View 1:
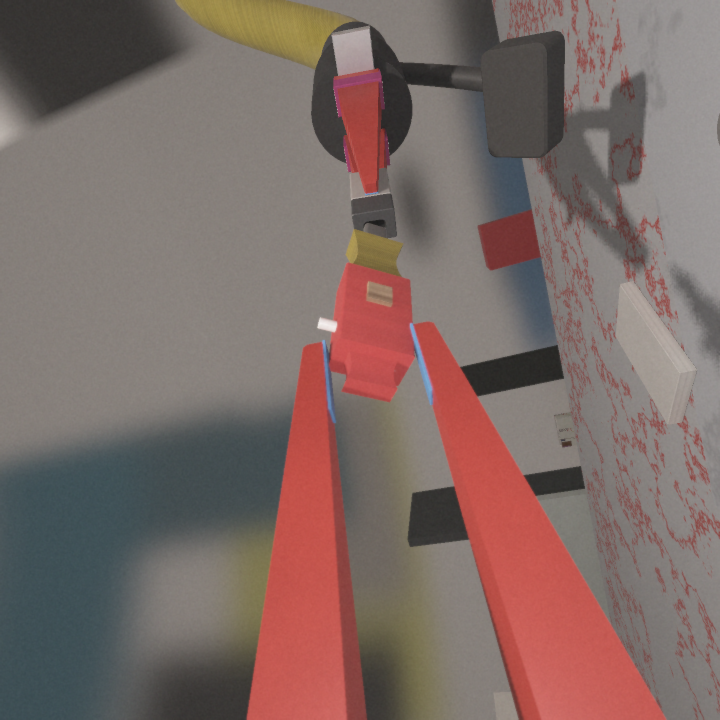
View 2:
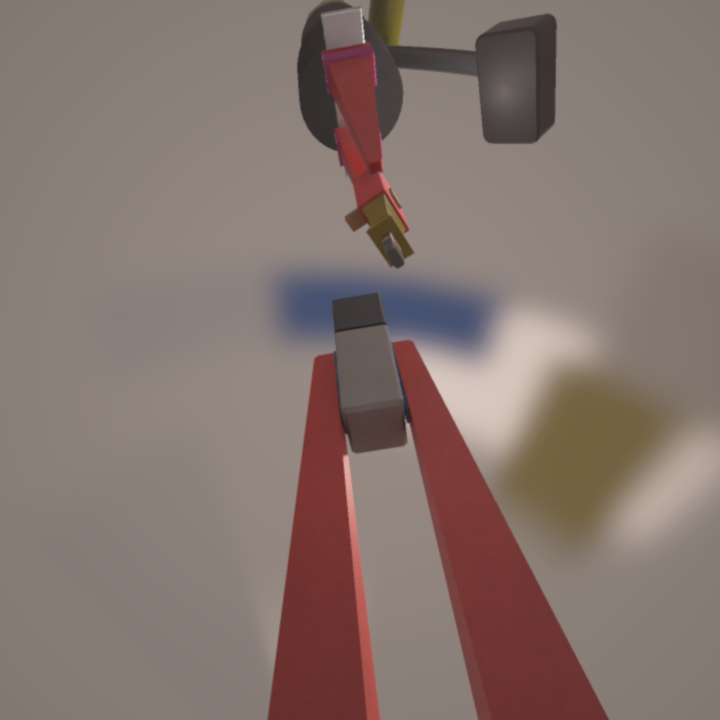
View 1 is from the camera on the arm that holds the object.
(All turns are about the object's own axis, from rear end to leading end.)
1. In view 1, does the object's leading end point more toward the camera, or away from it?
away

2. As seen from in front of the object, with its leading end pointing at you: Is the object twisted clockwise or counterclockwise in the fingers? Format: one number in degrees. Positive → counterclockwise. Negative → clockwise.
25

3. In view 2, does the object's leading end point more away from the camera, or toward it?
toward

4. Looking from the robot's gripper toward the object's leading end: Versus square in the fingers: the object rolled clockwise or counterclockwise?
clockwise

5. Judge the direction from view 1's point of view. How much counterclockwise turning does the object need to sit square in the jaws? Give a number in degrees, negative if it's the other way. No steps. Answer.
25

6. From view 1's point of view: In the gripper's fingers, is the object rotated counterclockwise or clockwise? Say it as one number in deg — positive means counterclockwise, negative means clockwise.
-25
